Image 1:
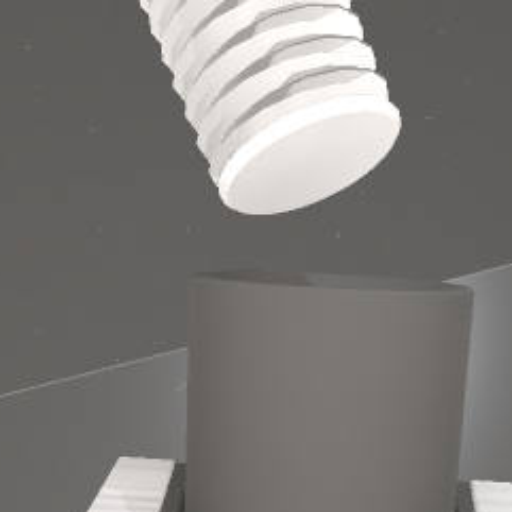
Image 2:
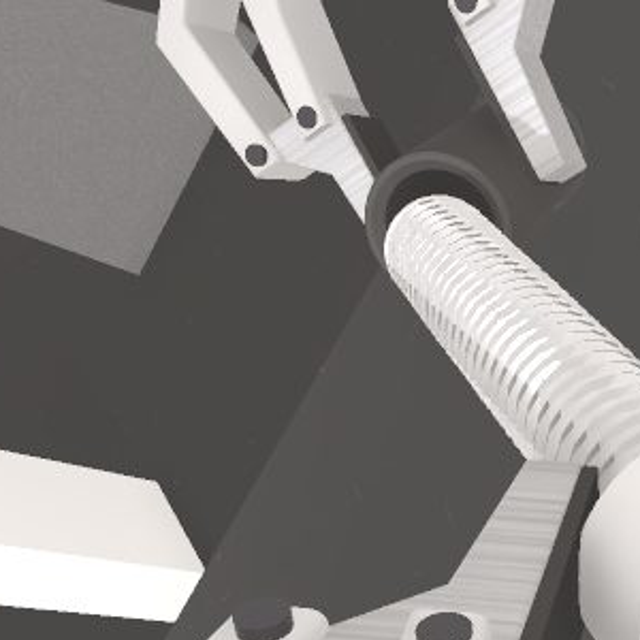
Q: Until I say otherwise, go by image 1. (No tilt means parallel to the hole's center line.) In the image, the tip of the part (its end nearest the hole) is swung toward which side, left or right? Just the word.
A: right
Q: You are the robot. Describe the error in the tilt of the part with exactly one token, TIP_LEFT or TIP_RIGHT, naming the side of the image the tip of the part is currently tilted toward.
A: TIP_RIGHT
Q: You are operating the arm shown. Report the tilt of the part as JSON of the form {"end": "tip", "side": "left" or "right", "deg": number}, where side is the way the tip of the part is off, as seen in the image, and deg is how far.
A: {"end": "tip", "side": "right", "deg": 24}
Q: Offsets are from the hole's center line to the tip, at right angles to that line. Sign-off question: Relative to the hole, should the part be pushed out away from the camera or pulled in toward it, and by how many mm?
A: In toward the camera, 1.9 mm
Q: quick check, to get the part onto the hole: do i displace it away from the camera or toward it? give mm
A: toward the camera, 1.9 mm
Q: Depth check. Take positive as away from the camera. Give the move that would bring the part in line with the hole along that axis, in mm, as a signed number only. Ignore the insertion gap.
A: -1.9
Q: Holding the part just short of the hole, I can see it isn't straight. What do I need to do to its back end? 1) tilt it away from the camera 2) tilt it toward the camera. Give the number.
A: 2
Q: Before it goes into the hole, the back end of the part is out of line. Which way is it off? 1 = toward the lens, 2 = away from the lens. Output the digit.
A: 2
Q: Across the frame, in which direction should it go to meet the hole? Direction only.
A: right
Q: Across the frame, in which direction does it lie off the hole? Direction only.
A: left
